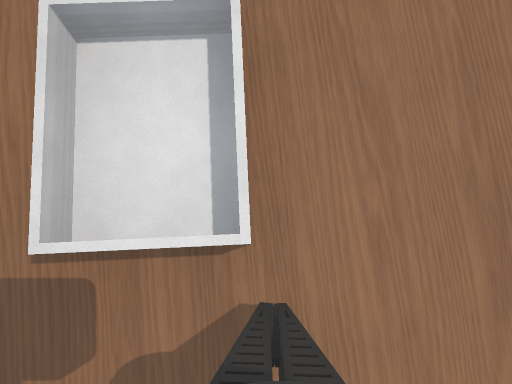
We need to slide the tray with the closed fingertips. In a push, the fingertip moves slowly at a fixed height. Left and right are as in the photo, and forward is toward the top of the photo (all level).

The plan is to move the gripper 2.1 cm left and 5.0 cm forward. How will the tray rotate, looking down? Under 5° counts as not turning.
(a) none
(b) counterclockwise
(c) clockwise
b
